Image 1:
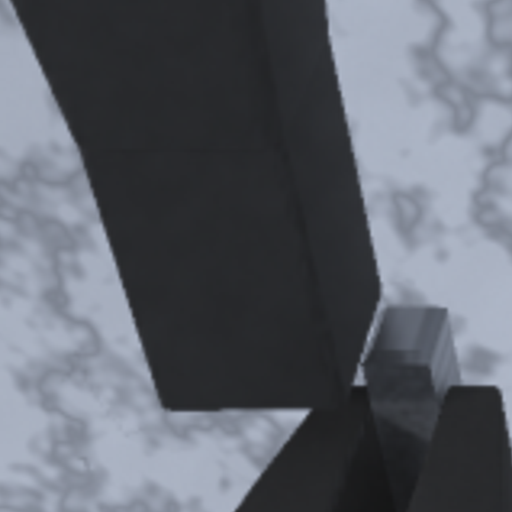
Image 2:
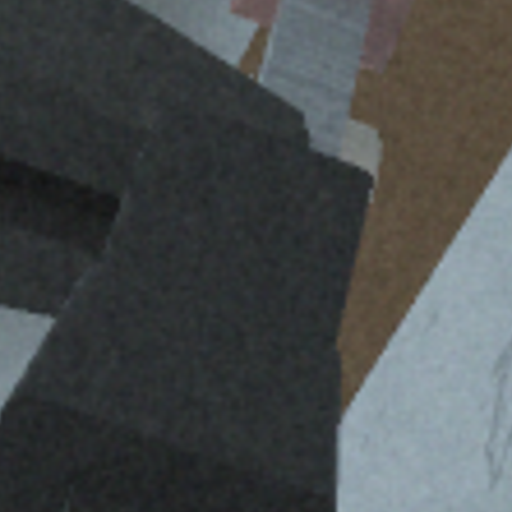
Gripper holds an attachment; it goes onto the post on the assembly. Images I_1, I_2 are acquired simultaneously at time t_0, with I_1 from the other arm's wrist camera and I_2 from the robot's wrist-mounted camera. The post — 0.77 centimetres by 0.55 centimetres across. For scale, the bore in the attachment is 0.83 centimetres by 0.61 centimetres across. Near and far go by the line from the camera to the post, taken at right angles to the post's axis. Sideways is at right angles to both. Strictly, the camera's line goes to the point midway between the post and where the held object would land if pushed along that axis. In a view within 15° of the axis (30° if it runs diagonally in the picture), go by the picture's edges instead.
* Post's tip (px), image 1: [403, 327]
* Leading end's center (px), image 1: [276, 347]
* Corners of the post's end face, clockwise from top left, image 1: [387, 306], [433, 306], [419, 349], [371, 349]
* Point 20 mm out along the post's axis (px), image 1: [355, 107]
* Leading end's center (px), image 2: [244, 208]
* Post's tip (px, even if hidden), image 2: [248, 318]
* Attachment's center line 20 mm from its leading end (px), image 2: [200, 354]
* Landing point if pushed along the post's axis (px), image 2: [245, 206]
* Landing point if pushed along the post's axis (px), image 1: [277, 351]
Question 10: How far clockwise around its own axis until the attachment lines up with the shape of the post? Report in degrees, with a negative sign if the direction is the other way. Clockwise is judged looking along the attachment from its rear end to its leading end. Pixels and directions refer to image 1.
2
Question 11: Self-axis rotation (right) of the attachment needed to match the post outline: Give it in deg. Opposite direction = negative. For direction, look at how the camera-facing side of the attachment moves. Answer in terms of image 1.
-2
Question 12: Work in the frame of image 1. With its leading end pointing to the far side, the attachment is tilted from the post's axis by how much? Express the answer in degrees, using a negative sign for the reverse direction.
1
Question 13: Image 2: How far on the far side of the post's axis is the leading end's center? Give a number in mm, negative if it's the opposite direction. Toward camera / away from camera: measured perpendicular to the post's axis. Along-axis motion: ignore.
-9.7
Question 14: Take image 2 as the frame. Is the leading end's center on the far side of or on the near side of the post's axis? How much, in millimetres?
Near side, 9.7 mm
